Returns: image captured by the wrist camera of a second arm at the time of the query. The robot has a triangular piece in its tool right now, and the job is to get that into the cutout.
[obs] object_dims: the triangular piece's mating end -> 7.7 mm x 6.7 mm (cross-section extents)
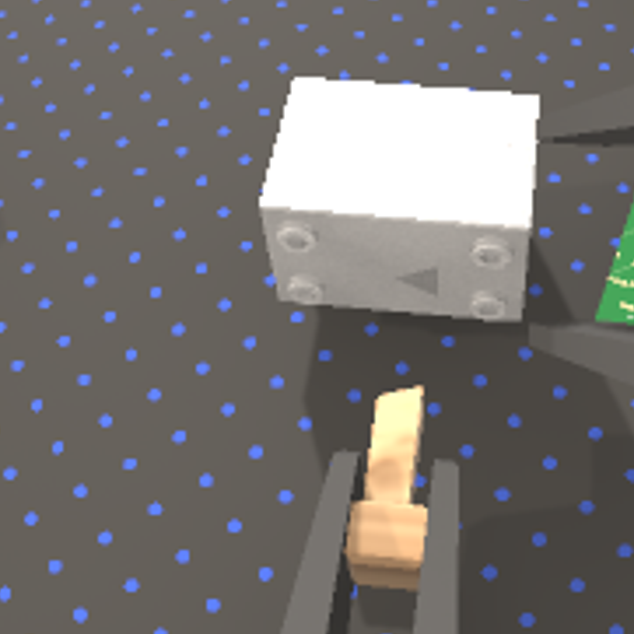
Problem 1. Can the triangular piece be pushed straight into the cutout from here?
Yes. It's lined up and straight, so slide it straight in.
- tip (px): [408, 395]
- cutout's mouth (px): [423, 280]
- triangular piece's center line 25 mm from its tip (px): [388, 552]
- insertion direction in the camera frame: [0.04, -0.77, 0.64]
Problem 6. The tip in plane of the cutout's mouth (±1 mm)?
no
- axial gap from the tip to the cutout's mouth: 21 mm
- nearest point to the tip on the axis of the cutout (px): [407, 396]
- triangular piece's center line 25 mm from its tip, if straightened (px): [388, 552]
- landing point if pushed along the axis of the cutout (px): [423, 280]
